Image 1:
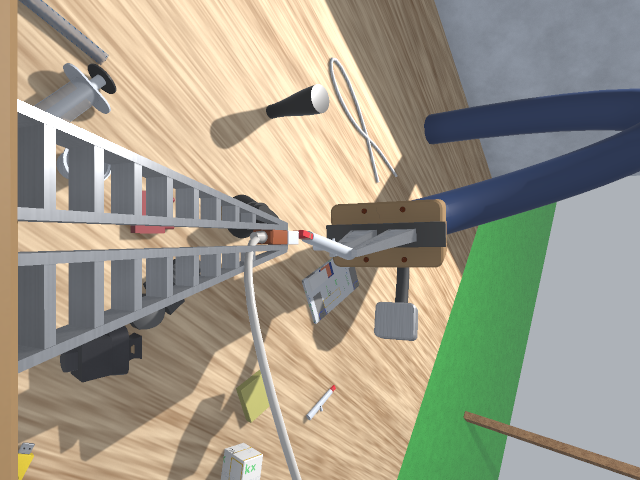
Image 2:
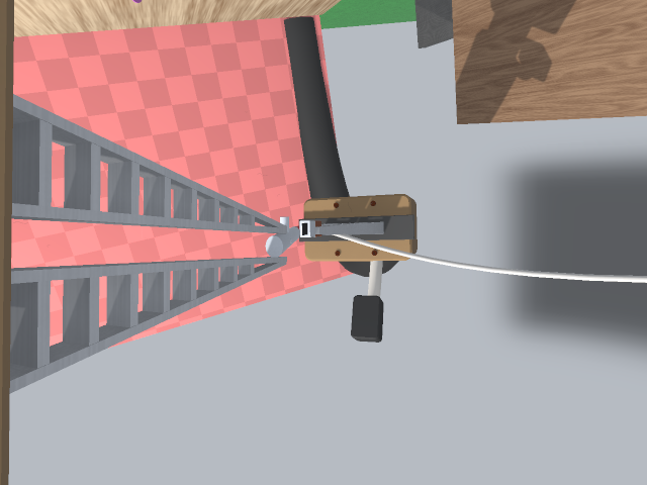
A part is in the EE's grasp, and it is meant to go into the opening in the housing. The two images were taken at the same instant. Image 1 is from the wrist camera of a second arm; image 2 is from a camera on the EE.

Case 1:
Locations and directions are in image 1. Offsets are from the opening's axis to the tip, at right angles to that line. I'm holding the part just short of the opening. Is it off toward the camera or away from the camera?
It's off toward the camera.
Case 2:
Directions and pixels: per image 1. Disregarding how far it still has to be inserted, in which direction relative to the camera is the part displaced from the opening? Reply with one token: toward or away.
toward
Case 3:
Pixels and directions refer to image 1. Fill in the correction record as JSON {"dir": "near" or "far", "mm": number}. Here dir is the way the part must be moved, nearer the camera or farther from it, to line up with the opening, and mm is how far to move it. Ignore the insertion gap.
{"dir": "far", "mm": 1.2}
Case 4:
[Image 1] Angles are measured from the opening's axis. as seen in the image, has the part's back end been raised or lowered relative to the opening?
it's been lowered.
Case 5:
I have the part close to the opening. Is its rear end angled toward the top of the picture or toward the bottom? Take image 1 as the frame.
Bottom
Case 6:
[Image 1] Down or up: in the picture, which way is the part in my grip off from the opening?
up
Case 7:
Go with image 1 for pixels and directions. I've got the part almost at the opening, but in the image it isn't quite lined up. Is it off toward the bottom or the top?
top
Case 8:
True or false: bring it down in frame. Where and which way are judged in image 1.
True
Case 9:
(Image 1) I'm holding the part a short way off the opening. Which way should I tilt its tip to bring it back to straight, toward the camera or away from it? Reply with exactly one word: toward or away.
toward
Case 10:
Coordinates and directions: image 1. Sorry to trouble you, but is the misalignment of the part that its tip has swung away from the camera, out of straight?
Yes
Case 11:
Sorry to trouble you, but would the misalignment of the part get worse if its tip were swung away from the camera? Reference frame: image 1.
Yes
